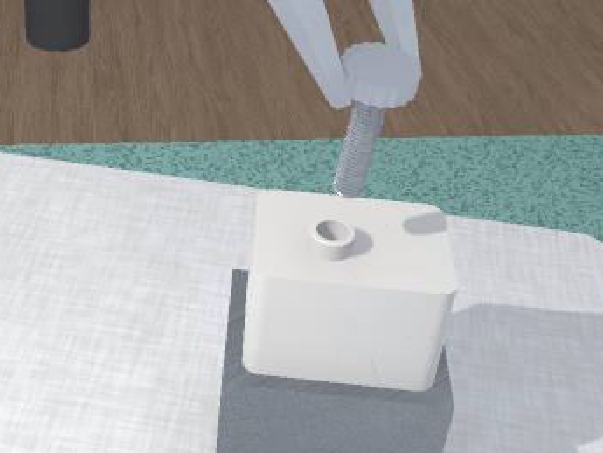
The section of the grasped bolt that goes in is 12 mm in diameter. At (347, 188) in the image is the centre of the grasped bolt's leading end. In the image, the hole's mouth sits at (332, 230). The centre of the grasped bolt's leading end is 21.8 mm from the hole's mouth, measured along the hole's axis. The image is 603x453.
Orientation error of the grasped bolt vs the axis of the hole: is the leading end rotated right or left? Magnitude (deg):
Left, 4°
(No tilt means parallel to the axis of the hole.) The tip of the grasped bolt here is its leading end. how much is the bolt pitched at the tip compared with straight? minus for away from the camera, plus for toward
-6°
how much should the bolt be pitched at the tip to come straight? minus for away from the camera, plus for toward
+6°
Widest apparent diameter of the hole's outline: 33 px
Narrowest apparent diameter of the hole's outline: 20 px
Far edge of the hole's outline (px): (334, 220)
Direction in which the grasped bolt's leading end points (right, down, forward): [-0.09, 0.76, 0.65]
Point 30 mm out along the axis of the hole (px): (342, 169)
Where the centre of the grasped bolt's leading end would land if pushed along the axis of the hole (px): (339, 232)
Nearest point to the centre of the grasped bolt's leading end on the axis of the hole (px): (339, 186)
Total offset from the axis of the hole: 3 mm
